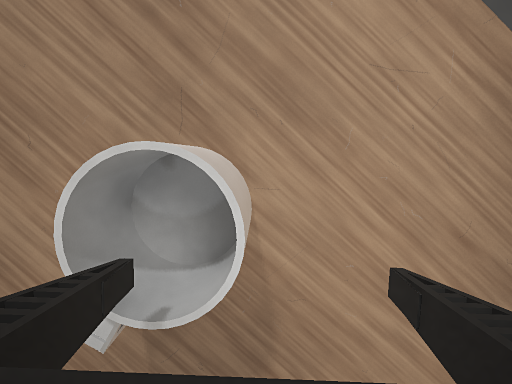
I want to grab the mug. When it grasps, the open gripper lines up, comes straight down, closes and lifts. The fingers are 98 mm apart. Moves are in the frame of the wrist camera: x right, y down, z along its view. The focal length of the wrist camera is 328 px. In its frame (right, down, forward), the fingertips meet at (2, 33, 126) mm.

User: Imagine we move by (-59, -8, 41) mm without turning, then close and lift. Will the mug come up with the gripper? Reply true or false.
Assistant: false
